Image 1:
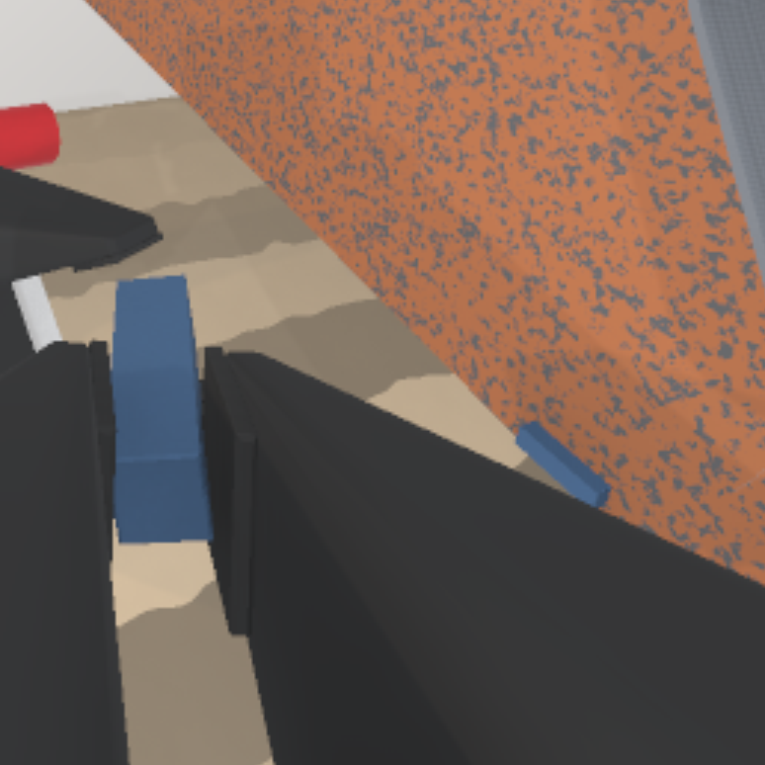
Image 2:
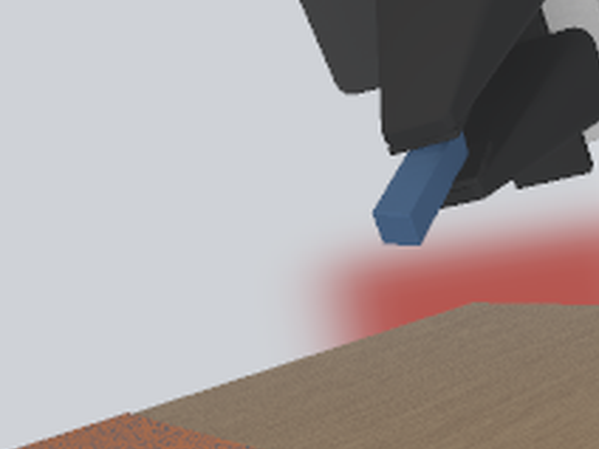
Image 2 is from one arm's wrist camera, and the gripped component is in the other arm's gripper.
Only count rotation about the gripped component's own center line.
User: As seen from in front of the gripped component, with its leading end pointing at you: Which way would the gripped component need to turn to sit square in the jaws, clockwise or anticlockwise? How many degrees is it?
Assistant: anticlockwise, 11°
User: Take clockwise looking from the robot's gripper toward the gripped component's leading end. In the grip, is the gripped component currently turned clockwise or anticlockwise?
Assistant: anticlockwise
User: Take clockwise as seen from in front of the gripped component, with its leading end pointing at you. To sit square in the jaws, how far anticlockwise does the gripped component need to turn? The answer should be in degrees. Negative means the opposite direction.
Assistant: 11
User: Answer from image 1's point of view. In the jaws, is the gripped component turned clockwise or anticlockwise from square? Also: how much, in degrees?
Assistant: anticlockwise, 11°
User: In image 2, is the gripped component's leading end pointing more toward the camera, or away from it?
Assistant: toward
